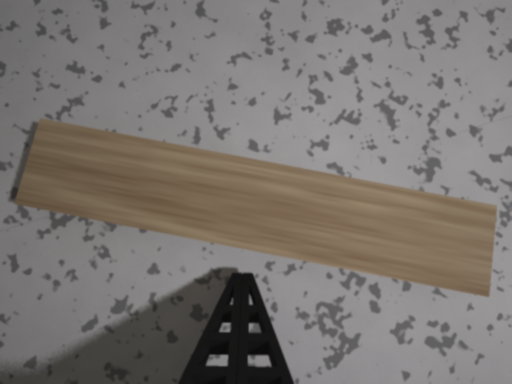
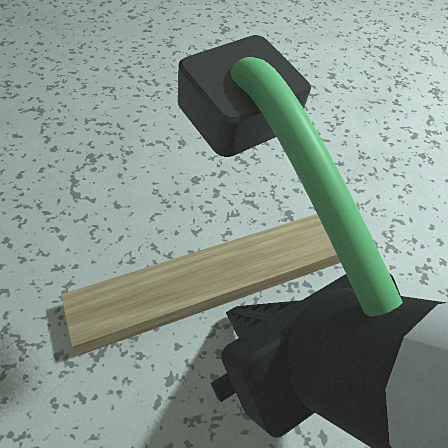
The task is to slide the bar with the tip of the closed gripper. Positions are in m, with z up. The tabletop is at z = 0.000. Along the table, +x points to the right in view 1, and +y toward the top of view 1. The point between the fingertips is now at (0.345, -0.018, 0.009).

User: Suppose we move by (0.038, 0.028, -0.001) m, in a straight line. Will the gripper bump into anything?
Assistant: Yes.
